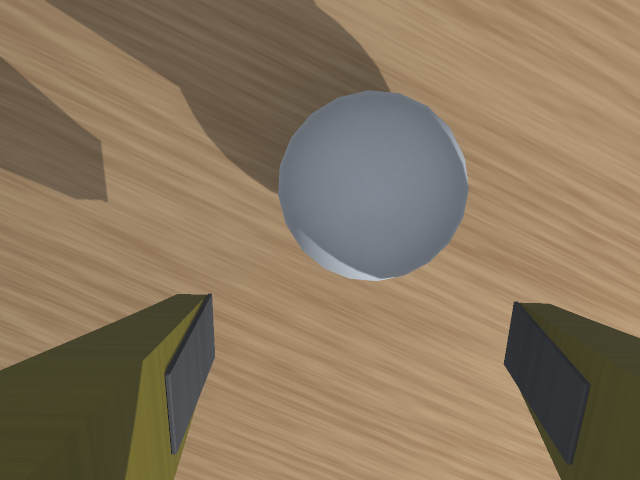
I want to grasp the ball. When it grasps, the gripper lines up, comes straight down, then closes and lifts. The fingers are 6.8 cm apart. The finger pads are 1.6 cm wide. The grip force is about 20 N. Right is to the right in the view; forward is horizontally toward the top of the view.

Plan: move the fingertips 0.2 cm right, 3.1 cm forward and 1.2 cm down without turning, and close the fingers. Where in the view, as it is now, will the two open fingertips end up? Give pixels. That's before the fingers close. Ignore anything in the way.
(221, 183) and (513, 191)

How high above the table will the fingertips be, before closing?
2.6 cm

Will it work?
Yes
